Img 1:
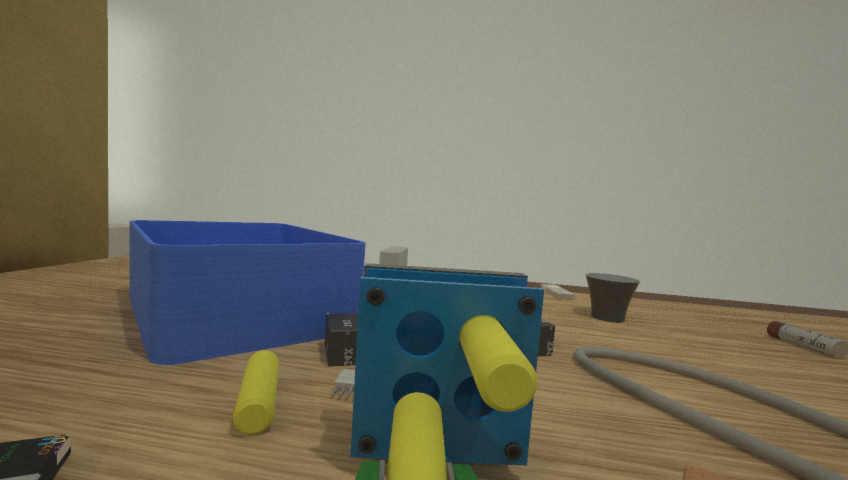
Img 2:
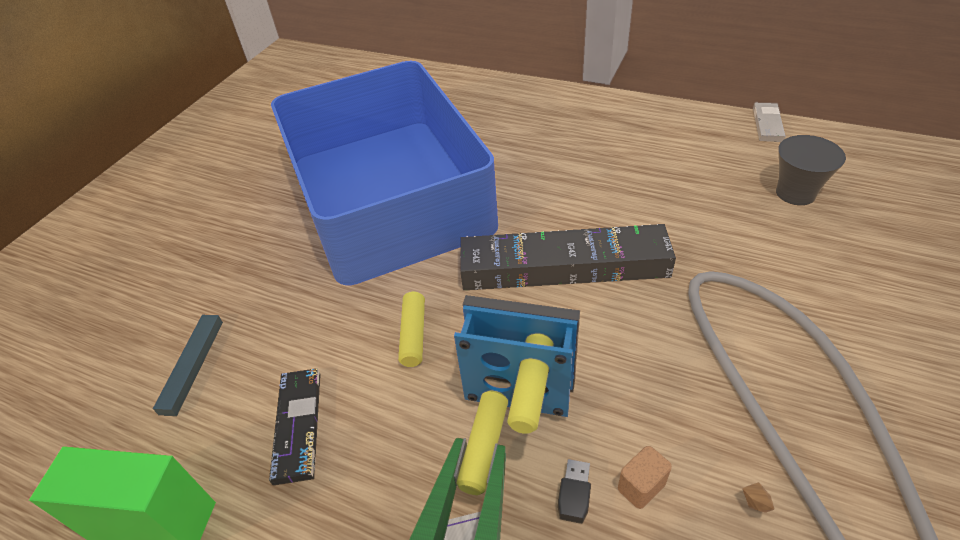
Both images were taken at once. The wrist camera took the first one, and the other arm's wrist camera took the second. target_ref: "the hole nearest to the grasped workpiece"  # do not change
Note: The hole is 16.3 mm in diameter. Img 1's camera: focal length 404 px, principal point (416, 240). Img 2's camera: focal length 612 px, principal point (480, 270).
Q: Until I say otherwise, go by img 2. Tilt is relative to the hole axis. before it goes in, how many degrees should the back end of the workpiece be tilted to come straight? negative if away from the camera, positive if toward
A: +3°

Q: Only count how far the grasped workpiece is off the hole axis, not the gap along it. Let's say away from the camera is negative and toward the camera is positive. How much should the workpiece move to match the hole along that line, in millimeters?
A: +2.0 mm

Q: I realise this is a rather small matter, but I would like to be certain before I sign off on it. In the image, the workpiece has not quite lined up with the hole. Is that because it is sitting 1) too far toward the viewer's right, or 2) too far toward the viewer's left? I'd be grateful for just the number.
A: 1

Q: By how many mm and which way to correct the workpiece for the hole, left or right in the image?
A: 0.8 mm left

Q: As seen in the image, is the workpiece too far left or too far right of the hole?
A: Too far right
